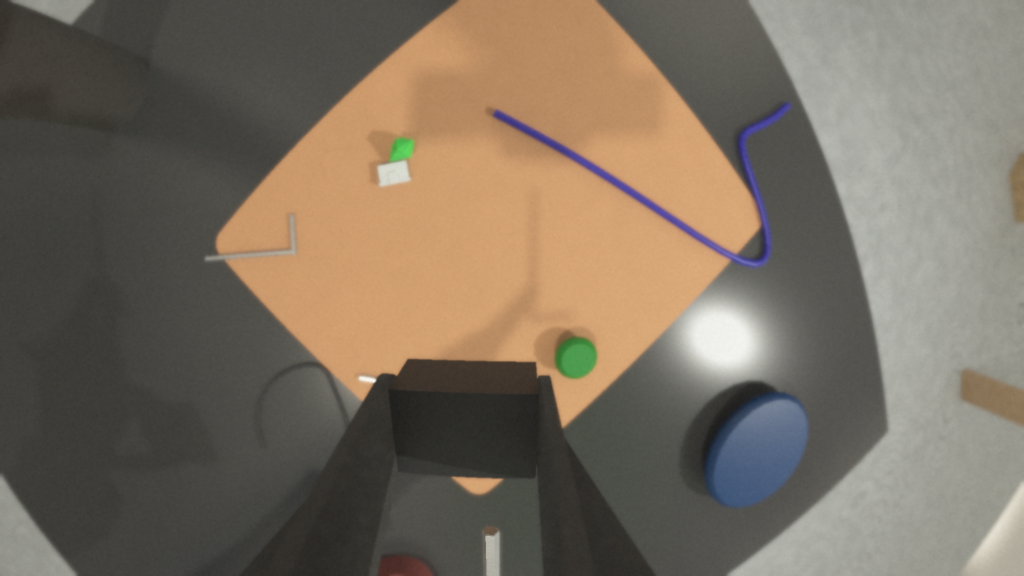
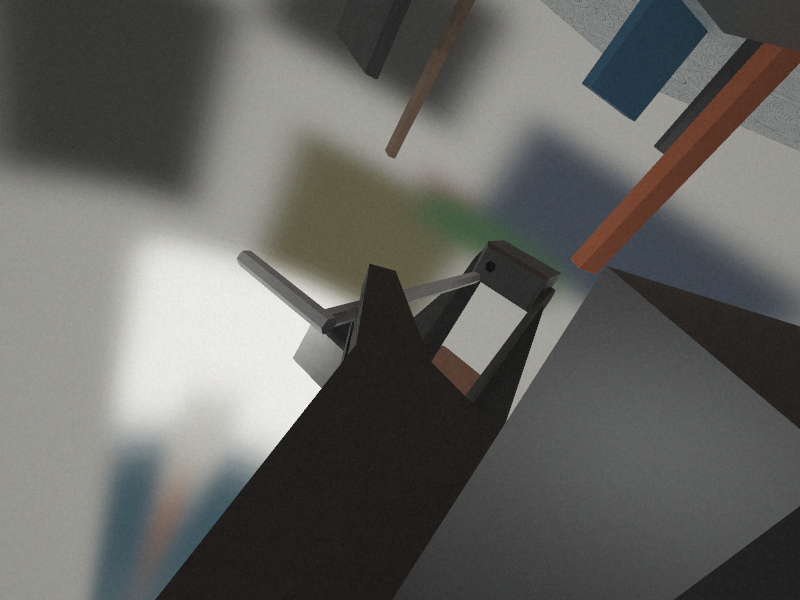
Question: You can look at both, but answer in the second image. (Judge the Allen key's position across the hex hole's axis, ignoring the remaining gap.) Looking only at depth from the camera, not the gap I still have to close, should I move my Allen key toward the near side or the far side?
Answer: Toward the far side.

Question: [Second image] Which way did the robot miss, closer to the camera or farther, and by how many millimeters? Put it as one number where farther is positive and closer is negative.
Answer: -2.1 mm

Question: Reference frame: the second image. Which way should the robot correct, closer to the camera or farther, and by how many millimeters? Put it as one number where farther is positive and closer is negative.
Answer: +2.1 mm

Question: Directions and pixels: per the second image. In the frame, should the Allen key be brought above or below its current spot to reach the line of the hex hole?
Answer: Above

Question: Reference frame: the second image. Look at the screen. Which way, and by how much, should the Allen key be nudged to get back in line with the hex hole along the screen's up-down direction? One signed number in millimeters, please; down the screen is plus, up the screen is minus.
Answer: -2.6 mm
